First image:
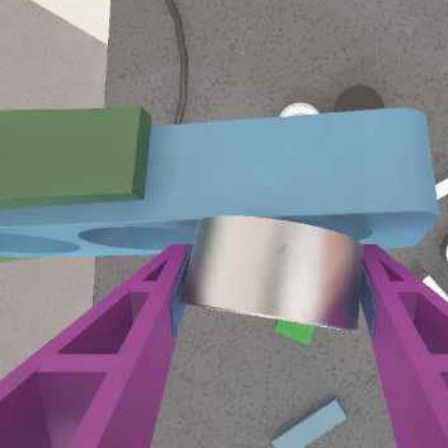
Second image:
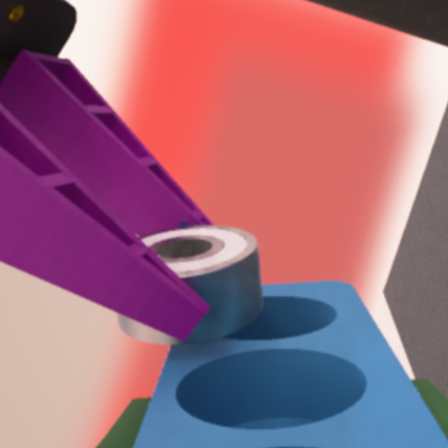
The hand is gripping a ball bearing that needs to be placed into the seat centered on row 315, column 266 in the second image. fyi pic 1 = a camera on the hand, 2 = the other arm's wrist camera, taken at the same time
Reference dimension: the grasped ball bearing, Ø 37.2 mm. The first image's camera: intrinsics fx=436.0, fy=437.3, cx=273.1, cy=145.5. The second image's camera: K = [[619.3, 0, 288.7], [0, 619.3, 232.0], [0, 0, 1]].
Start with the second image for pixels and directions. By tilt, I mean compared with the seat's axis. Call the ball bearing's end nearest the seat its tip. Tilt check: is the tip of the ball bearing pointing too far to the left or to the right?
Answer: right

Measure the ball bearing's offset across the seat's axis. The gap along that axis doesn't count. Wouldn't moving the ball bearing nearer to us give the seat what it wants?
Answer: No

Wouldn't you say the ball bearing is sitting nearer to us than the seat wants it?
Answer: Yes

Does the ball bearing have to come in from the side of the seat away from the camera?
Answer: No

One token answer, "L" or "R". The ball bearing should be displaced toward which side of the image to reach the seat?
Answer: R

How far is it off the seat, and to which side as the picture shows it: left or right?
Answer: 19 mm to the left

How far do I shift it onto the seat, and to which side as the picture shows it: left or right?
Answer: 19 mm to the right

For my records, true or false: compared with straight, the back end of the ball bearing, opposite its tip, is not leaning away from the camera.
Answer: True

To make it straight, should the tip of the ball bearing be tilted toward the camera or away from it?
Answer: The tip should be tilted 8° toward the camera.

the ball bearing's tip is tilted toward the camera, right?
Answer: no
